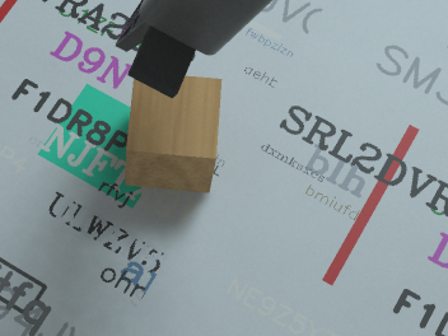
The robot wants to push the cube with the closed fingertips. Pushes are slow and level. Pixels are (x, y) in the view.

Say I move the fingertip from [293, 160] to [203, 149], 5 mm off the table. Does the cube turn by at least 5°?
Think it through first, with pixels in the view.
In the view, it goes mostly left.
The center of mass is at [172, 133]. Projected to the push's height, it's at [170, 146].
The push's line passes through the center of mass.
Pushing left, through the center of mass, slides it with almost no turn.
Answer: No
